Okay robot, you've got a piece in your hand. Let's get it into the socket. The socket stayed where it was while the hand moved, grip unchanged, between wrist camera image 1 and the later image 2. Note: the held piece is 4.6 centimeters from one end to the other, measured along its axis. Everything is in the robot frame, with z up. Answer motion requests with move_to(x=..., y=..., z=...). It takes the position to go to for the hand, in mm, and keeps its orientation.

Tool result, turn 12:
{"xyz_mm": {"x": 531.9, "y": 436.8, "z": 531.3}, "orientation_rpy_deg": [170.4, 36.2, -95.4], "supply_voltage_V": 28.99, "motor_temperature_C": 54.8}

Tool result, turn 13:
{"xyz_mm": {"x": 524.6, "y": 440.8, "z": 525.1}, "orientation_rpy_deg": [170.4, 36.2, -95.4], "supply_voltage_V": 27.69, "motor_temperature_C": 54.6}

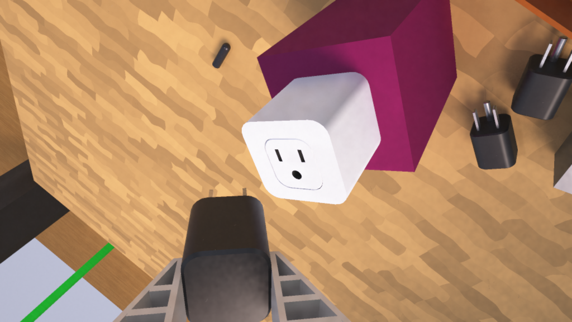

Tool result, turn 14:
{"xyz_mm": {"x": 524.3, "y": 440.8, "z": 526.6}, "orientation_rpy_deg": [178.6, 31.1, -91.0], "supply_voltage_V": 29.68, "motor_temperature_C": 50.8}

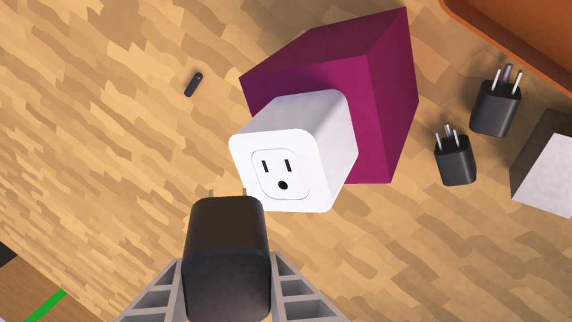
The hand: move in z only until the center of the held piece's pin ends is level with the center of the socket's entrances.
move_to(x=524.3, y=440.8, z=488.5)
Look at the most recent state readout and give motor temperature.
50.8 C
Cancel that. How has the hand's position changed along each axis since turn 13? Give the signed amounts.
{"x": -0.3, "y": 0.0, "z": 1.5}
